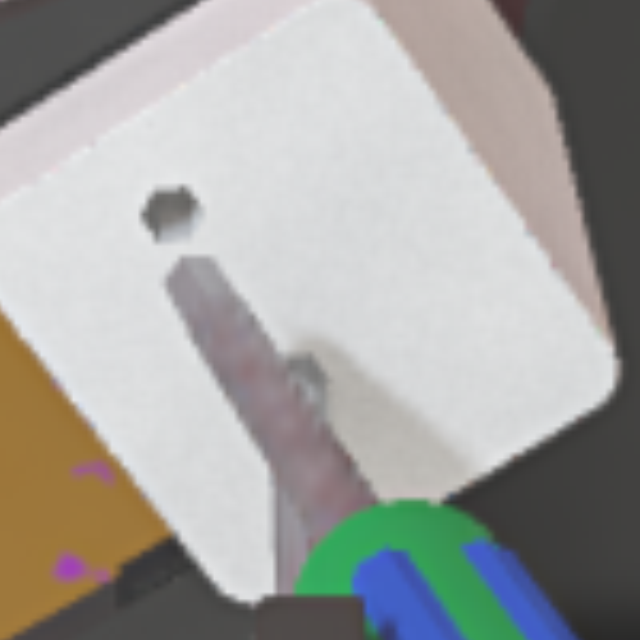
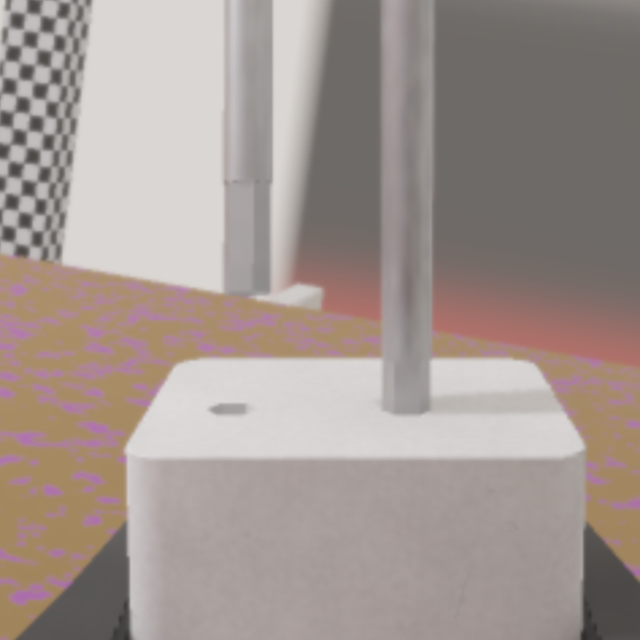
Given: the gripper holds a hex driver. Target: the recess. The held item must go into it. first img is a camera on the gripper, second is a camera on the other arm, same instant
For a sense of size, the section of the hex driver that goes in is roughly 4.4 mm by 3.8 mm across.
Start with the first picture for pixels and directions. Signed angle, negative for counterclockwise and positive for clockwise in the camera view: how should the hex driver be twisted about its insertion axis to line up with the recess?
-11°

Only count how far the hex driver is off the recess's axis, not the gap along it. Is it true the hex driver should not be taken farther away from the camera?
Yes

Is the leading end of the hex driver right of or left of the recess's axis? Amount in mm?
right, 1.4 mm

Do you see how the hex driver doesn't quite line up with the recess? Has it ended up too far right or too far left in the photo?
It's ended up too far right.

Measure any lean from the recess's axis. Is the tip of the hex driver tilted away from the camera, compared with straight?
Yes

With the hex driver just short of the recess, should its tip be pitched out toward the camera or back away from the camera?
Out toward the camera
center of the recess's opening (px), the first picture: (172, 214)
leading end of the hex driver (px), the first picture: (193, 282)
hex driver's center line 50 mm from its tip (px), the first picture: (358, 537)
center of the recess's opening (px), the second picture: (231, 408)
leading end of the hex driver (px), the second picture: (246, 295)
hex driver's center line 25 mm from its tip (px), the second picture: (248, 17)
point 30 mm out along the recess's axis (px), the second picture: (227, 68)
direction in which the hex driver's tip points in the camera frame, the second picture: [0.00, 1.00, -0.08]
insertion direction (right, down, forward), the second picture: [0.00, 0.99, 0.14]
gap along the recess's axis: 10.1 mm
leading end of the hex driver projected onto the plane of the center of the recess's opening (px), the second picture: (248, 406)
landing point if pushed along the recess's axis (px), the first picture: (193, 224)

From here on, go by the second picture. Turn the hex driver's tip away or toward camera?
away
